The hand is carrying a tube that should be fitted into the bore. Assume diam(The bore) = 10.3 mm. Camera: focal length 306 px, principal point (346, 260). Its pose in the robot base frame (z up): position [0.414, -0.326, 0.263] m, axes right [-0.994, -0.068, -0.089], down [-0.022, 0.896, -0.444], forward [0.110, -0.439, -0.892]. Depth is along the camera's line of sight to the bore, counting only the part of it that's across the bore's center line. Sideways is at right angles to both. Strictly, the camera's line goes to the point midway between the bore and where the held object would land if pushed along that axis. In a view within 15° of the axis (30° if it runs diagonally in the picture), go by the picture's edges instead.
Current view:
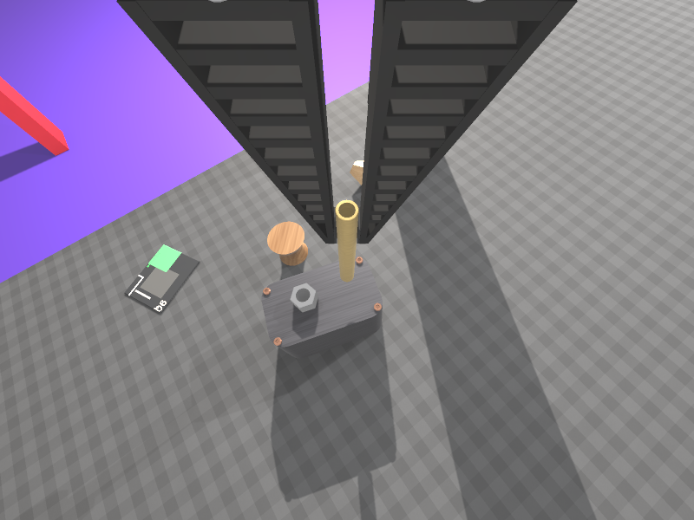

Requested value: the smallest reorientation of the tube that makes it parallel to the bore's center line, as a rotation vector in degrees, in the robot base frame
[7, 6, 0]
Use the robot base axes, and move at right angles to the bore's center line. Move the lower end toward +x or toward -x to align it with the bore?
+x
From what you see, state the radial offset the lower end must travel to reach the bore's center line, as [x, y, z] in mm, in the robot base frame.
[31.2, 13.2, 0.0]
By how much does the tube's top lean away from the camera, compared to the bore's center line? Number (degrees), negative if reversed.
-8
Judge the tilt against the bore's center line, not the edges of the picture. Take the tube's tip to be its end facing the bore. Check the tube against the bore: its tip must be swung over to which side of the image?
Right
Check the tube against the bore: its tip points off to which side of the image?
Left
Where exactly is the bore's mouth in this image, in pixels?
(302, 295)
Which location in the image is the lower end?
(347, 275)
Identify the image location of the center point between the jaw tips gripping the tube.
(347, 232)
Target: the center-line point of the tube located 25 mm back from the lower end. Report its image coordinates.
(347, 263)
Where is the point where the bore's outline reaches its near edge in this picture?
(305, 301)
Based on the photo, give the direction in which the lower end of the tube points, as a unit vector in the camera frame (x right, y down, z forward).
[0.00, 0.33, 0.94]
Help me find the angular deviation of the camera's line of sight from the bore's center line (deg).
24
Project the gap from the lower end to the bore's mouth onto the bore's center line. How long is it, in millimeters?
7.1 mm
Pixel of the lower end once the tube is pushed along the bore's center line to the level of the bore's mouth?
(347, 279)
